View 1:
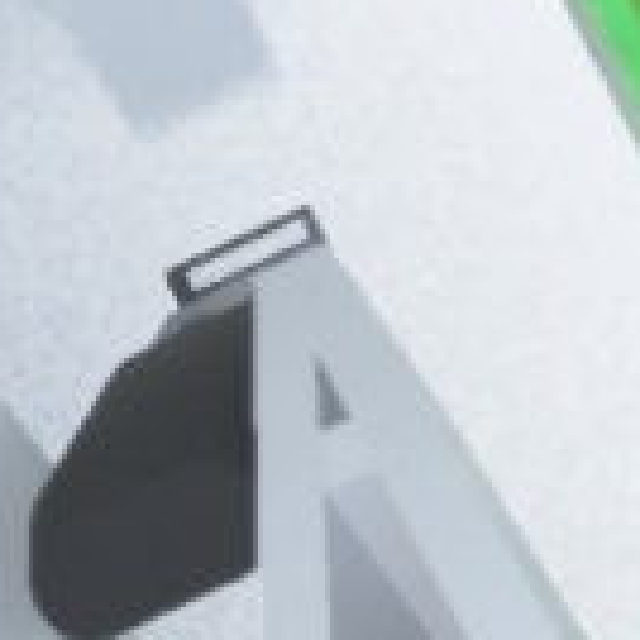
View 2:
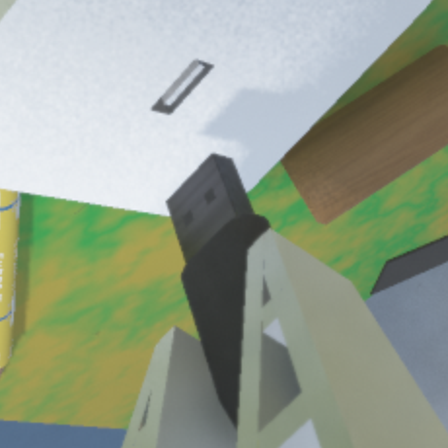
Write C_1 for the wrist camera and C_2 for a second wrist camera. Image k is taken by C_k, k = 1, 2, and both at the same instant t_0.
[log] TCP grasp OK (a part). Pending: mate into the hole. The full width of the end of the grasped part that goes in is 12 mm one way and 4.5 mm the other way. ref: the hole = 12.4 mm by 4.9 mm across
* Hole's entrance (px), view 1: x=250, y=270
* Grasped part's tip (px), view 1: x=260, y=308
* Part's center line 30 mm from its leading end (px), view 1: x=172, y=501
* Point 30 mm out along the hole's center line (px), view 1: x=143, y=403
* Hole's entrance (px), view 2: x=182, y=87
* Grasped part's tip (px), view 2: x=198, y=179
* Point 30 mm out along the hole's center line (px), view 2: x=256, y=243
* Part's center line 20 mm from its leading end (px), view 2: x=241, y=297
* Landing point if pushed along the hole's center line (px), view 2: x=165, y=105
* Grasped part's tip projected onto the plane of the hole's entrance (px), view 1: x=304, y=249

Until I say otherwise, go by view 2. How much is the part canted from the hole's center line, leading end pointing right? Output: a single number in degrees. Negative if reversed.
3

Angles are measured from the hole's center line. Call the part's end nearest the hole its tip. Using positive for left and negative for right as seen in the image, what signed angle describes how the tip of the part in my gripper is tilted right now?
-3°

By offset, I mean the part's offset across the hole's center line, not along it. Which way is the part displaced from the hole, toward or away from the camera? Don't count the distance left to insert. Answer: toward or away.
away

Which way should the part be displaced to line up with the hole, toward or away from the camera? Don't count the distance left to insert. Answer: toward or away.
toward

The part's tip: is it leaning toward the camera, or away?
away

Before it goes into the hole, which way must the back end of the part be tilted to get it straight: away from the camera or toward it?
The back end must be tilted 2° away from the camera.

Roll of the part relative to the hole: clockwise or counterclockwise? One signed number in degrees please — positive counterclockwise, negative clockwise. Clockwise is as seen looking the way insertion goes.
1

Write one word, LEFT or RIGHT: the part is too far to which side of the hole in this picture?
LEFT

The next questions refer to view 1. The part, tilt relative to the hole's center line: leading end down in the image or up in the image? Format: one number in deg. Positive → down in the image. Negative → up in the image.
-3

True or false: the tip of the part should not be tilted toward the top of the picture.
True

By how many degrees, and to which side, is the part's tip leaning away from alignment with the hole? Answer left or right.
3 degrees, left
